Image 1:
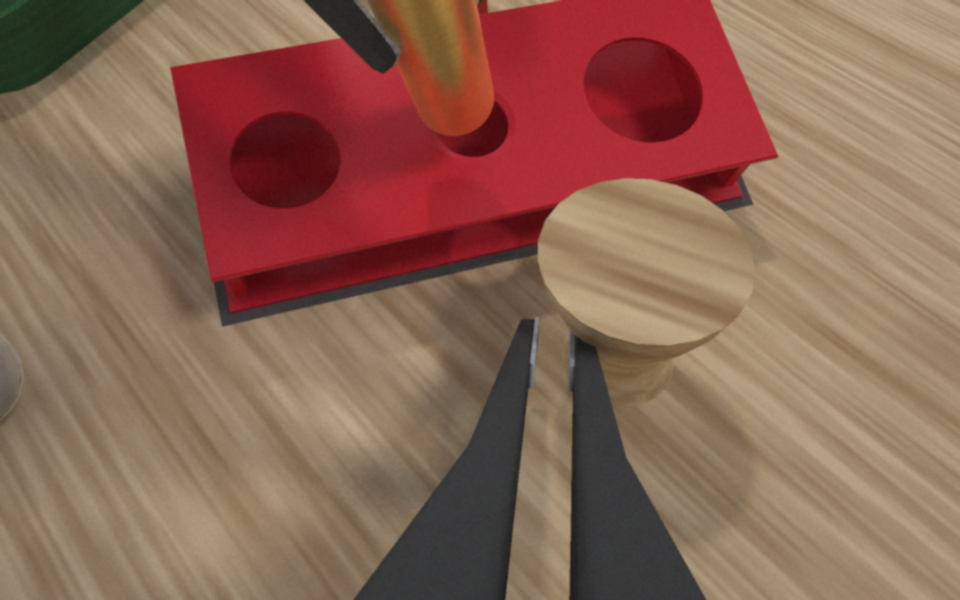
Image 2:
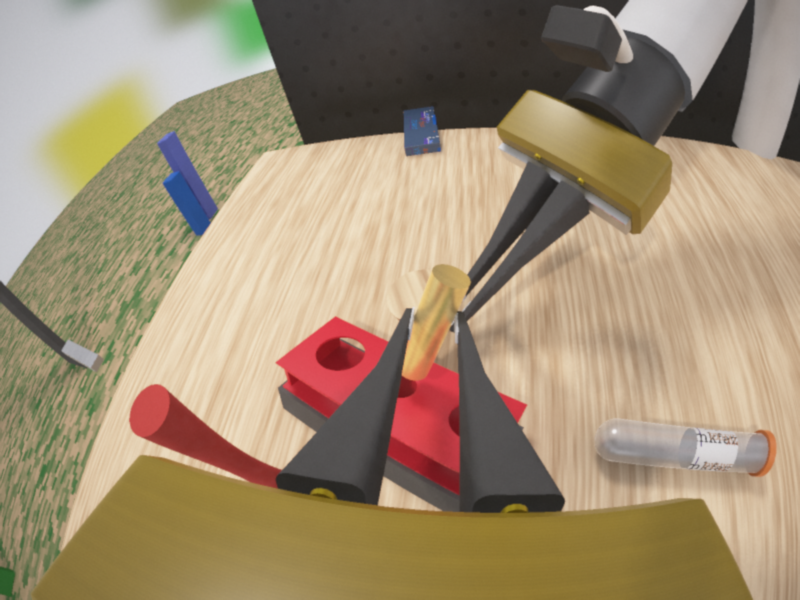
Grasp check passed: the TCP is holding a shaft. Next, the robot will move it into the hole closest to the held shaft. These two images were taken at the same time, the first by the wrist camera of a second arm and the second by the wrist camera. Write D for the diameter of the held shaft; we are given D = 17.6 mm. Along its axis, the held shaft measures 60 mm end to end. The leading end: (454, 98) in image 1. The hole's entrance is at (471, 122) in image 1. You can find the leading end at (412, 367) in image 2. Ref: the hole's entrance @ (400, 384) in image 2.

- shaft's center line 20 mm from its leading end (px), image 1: (442, 58)
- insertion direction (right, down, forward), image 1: [-0.10, 0.32, 0.94]
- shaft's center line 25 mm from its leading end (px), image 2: (426, 334)
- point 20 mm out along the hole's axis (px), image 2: (400, 359)
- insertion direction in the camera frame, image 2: [0.00, 0.81, 0.59]
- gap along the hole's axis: 15.7 mm
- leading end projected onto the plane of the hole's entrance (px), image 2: (411, 386)
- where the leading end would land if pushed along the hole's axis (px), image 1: (450, 134)
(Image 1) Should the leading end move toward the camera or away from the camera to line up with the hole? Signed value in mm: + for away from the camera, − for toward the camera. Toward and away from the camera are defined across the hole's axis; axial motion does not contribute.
+4.3
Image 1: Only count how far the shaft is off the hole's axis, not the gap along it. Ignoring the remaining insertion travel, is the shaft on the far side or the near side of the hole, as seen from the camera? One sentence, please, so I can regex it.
It is on the near side.
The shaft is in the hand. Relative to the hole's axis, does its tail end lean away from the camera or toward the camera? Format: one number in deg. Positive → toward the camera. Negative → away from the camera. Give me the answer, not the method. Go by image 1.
+12
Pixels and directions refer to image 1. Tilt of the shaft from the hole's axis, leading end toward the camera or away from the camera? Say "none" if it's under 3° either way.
away
